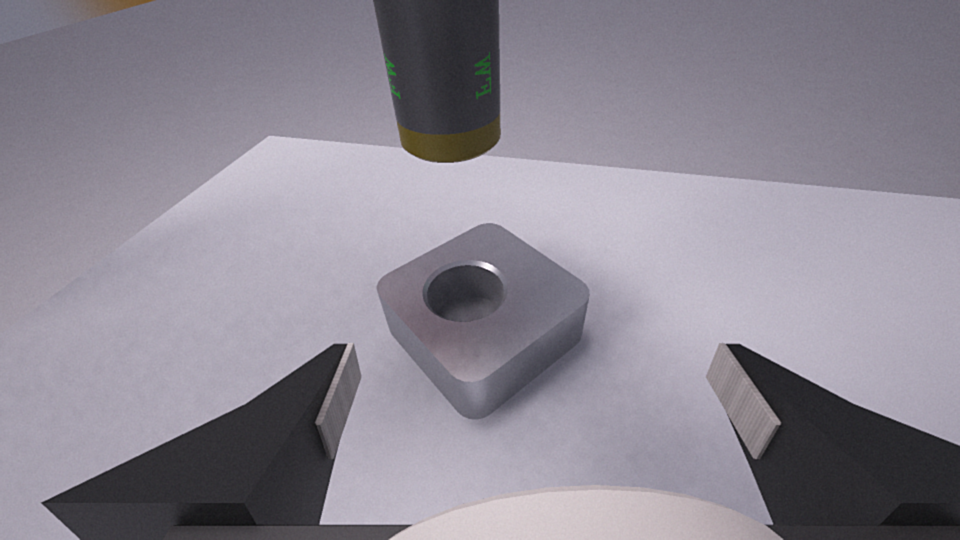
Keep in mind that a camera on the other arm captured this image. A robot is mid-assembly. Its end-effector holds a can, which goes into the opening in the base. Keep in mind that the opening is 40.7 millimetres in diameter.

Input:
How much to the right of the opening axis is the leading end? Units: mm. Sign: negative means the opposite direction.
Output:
0.7
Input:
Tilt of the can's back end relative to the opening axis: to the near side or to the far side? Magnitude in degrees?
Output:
0.0°
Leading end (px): (451, 140)
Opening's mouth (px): (465, 288)
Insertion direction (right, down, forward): [0.04, 0.72, 0.69]
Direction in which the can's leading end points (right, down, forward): [0.04, 0.72, 0.69]
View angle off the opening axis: 44.3°
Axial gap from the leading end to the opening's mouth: 81.6 mm
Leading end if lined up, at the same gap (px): (449, 142)
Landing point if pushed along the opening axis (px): (466, 287)
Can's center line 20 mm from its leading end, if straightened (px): (445, 87)
